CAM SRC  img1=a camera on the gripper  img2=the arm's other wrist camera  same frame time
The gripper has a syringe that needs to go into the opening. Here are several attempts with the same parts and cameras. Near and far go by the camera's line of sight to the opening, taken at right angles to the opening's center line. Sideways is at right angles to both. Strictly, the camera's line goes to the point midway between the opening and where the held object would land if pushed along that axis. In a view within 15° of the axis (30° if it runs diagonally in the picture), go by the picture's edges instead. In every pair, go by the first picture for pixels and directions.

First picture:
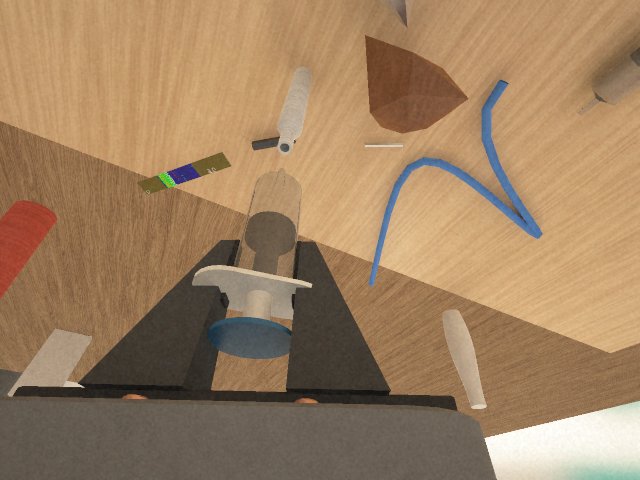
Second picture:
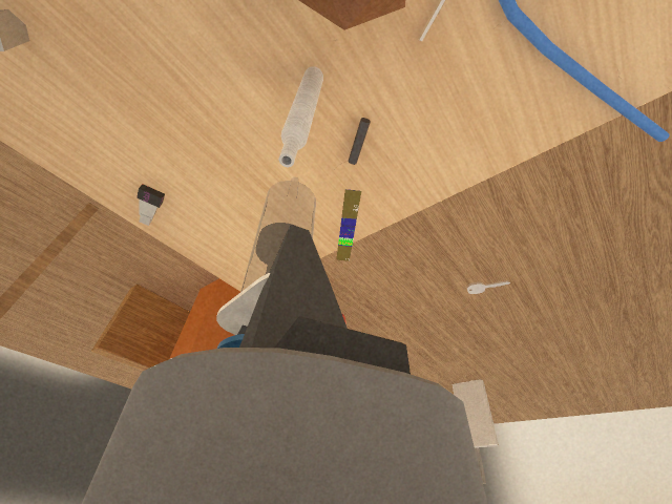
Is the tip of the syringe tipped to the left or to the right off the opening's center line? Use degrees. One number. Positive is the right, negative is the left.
-2

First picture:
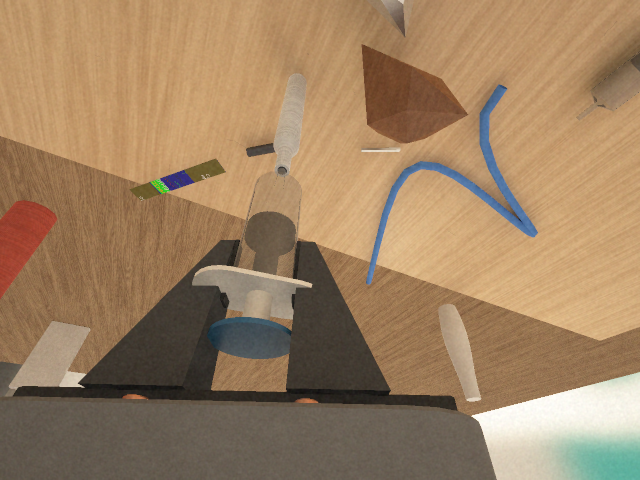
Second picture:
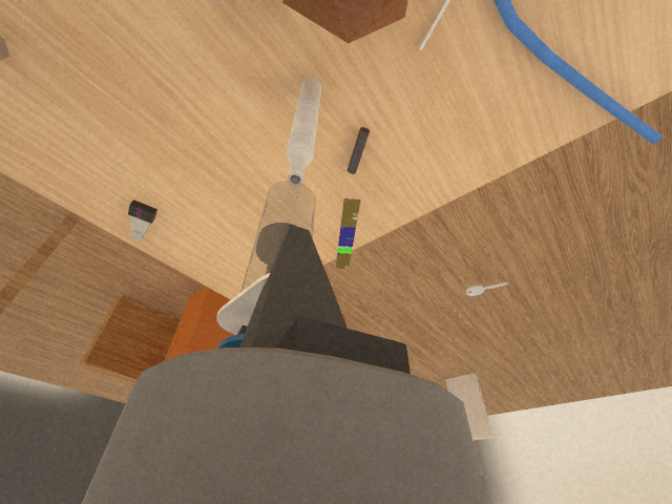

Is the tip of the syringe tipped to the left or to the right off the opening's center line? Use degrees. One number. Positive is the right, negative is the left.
0

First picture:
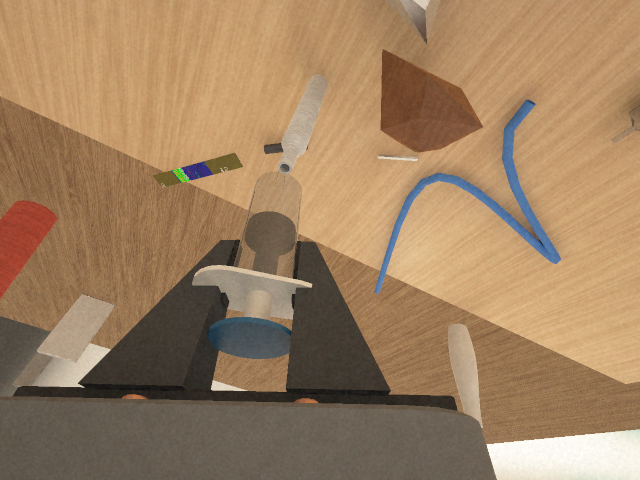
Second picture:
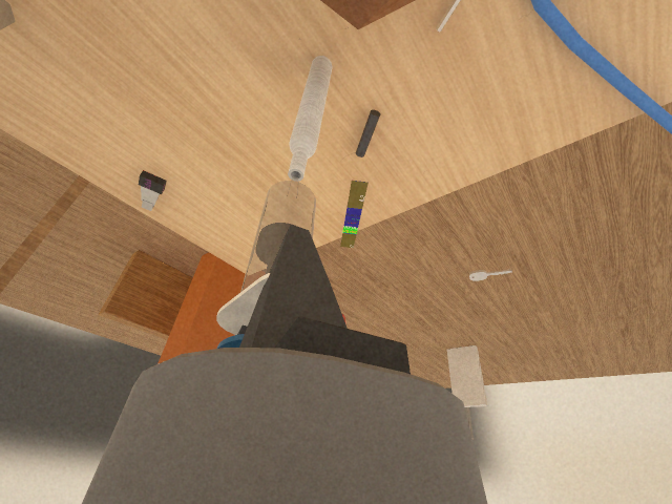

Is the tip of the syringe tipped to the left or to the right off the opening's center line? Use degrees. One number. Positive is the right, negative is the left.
-7

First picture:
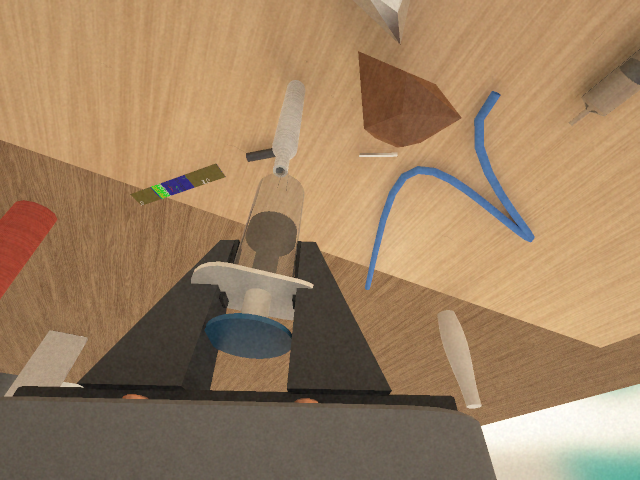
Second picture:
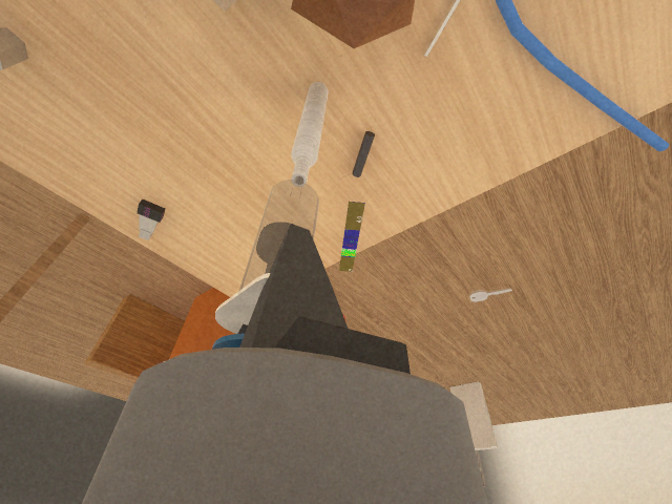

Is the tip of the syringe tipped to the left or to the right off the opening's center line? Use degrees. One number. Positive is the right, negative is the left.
+1
